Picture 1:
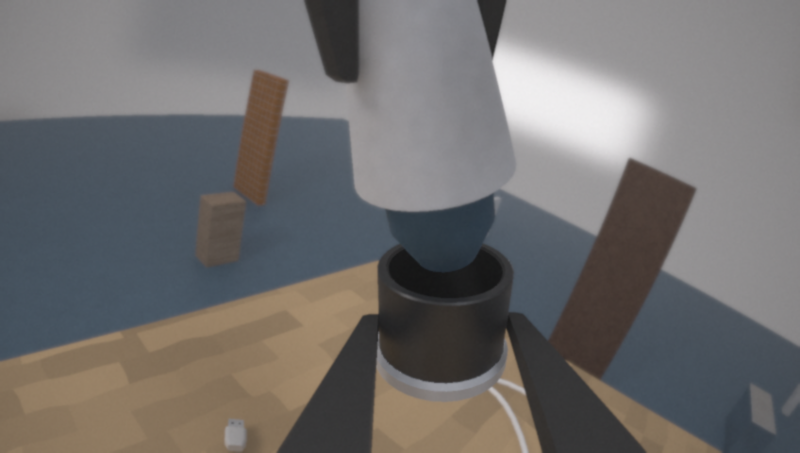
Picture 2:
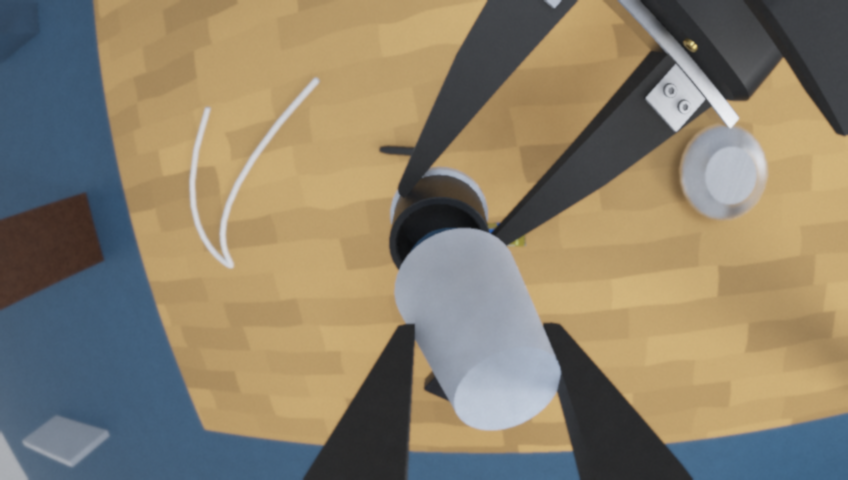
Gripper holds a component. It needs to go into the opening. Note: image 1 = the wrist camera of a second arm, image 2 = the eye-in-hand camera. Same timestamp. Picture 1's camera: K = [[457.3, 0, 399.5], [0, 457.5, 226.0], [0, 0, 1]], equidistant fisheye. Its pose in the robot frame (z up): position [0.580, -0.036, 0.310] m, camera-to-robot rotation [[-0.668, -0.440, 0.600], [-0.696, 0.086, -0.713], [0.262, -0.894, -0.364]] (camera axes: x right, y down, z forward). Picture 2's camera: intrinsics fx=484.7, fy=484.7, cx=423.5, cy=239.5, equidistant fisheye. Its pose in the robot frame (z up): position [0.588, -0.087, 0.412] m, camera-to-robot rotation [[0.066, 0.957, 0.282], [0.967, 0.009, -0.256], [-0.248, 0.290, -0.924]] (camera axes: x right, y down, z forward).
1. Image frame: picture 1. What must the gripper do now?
Tilt the component's back end 9° right and 8° farther from the camera, pivoting on its tip. Then slide it straight in.
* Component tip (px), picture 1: (446, 253)
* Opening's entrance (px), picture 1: (445, 265)
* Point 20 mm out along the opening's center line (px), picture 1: (449, 188)
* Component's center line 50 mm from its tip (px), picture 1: (414, 46)
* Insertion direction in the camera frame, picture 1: [0.00, 0.91, 0.42]
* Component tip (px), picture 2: (439, 250)
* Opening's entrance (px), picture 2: (440, 245)
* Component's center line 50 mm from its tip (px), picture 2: (485, 344)
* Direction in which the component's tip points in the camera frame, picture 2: [-0.19, -0.42, 0.88]
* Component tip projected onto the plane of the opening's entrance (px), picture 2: (439, 246)
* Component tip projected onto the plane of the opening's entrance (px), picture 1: (446, 264)
